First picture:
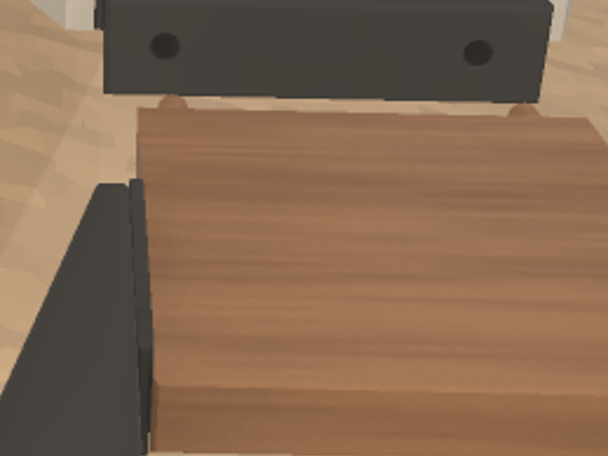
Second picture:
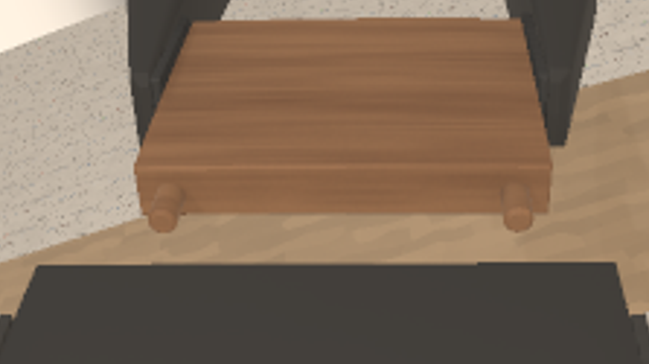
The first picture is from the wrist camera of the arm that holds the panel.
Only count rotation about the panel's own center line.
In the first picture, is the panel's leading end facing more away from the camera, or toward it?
away
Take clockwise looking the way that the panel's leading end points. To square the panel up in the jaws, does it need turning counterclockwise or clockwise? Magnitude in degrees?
0°
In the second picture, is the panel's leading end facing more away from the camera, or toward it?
toward
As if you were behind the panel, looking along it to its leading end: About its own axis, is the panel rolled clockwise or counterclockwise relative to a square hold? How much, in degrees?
0°
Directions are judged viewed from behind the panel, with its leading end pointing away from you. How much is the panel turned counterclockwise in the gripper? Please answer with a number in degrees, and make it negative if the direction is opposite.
0
